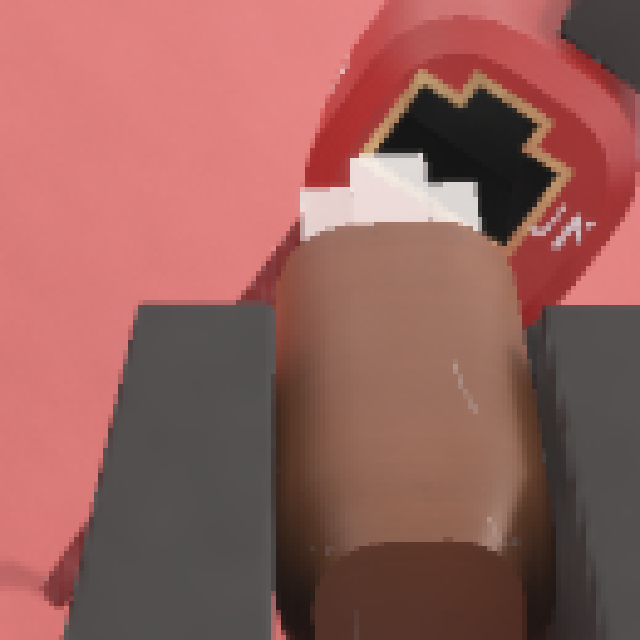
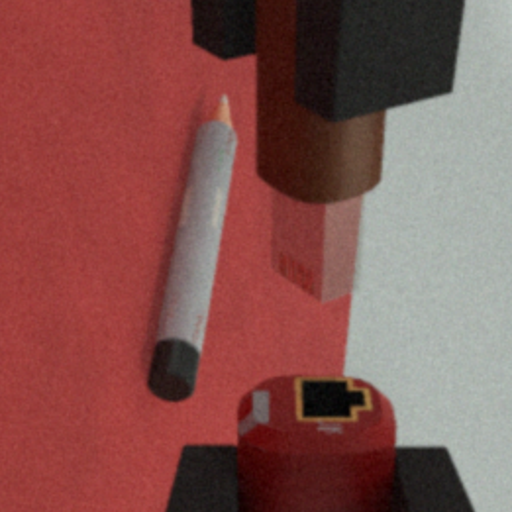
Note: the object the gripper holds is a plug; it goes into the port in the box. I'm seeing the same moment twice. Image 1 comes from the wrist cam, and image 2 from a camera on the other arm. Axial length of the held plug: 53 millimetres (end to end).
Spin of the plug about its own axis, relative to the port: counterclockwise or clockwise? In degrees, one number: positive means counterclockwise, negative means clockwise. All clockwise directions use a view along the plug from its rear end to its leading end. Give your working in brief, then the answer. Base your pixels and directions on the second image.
Across its leading end, its midline runs from (289,289) to (339,271)
Matched to the port, that would run from (282,280) to (346,280)
So it's rolled about 36° counterclockwise
=> 36

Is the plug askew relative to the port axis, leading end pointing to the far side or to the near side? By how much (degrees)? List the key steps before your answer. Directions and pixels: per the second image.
Leading end at (314,280)
20 mm back along its center line: (319,141)
If it were straight, that would be at (319,135)
The difference has a component of 5.4 px to the near side
At about 2.12 px/mm, that's 5.4 / 2.12 = 2.5 mm
Its rear end leans asin(2.5 / 20) = 7° that way, so its leading end points to the far side
=> 7° to the far side

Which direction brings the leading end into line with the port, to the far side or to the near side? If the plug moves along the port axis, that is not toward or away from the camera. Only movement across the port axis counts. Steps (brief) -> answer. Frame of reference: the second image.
The second image: leading end at (314,280), port at (325,398)
The first image: leading end at (388,229), port at (464,165)
Let g be the gap along the axis, d the offset away from the second image's camera, and s the offset to the right in the second image
s ≈ -2.1 mm
In the second image it looks 16.3 mm out along the axis: 0.89 g + 0.45 d = 16.3
In the first image it looks -4.3 mm across the axis (right is positive): -0.88 d + 0.48 s = -4.3
Solving: g = 16.4 mm, d = 3.7 mm
=> Near side

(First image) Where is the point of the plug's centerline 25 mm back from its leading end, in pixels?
(401,390)

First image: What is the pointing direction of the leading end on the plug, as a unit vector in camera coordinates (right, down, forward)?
[0.03, -0.45, 0.89]

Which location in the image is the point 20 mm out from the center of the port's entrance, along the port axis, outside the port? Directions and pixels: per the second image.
(330,265)

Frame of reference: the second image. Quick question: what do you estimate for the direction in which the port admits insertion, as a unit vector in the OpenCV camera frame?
[0.00, 0.85, 0.52]

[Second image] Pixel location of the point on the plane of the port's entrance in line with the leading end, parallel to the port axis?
(311,386)

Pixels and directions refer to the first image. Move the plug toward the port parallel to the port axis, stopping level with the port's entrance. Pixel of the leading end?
(405,156)
